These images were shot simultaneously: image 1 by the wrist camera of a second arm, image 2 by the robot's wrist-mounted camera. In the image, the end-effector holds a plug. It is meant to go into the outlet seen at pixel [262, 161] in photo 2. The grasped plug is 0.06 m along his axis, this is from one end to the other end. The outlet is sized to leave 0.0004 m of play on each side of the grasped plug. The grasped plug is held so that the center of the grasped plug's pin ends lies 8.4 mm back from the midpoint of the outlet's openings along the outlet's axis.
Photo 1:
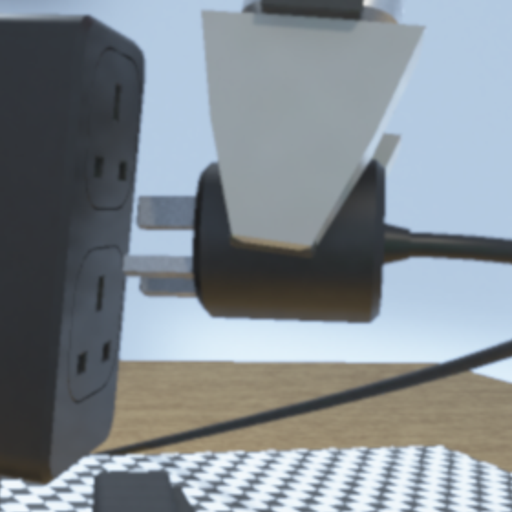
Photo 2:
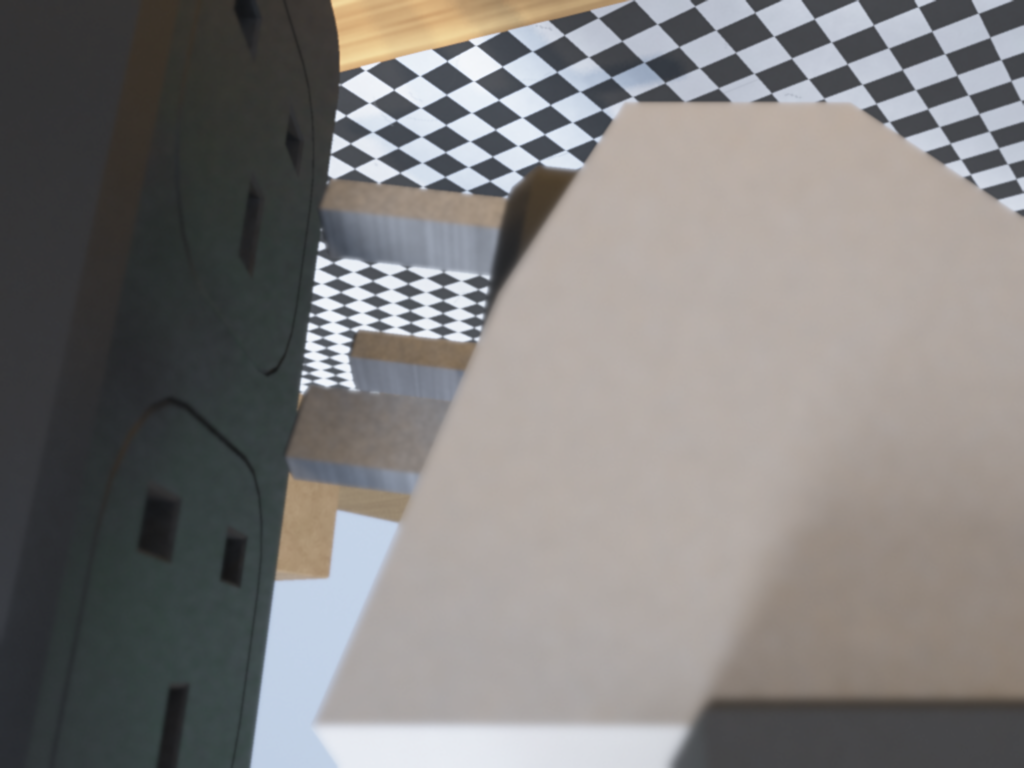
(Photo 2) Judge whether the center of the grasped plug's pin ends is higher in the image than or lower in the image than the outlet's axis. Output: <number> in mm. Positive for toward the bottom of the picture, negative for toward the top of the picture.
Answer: +20.4

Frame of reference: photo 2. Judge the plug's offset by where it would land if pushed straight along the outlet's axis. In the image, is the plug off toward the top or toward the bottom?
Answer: Bottom

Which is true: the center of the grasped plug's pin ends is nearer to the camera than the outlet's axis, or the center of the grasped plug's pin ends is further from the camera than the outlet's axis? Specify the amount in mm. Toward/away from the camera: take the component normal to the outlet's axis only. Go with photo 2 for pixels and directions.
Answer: nearer, 9.0 mm

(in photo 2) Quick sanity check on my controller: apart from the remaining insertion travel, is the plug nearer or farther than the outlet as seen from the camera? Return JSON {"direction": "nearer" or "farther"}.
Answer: {"direction": "nearer"}

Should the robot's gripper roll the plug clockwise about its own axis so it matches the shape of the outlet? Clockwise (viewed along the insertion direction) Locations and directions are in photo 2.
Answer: no

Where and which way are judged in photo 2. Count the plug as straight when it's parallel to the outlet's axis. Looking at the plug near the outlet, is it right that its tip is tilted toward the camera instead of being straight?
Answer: No

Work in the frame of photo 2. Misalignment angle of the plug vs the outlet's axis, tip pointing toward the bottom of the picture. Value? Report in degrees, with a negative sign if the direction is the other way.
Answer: -3
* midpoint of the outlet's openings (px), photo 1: (97, 321)
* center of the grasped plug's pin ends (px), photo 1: (135, 240)
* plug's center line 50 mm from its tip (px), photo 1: (340, 243)
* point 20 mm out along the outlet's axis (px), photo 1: (172, 331)
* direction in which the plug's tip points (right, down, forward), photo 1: [-0.95, -0.03, 0.32]
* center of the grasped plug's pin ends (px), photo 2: (317, 367)
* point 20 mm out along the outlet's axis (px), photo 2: (452, 173)
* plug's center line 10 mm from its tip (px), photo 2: (417, 379)
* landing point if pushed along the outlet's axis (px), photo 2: (232, 362)
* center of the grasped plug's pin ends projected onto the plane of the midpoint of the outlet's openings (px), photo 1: (104, 237)

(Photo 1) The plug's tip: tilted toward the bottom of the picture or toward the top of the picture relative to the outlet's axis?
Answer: down

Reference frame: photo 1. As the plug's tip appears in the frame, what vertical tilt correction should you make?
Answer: Tip tilted up
